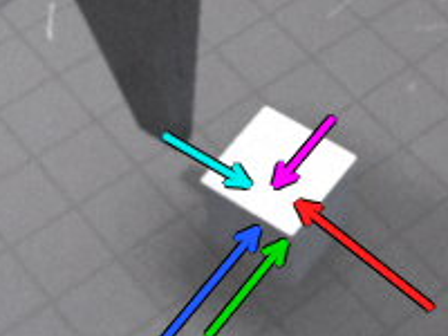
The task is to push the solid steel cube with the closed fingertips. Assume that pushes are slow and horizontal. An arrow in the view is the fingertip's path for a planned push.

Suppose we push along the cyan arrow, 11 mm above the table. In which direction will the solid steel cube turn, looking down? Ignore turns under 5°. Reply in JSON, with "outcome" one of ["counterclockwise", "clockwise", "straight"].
{"outcome": "straight"}
